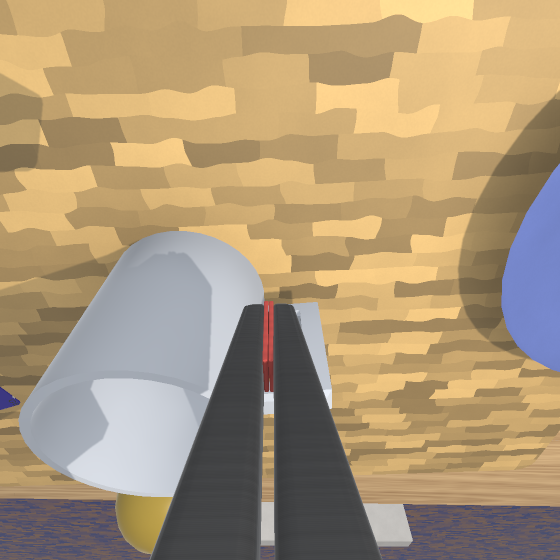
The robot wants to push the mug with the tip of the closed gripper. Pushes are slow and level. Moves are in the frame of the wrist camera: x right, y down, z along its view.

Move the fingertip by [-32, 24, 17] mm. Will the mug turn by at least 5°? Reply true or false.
true

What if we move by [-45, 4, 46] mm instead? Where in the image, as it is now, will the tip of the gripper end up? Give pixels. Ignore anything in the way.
[161, 313]

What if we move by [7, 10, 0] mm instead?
[293, 351]

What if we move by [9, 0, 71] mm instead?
[292, 300]

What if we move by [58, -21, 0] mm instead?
[479, 241]
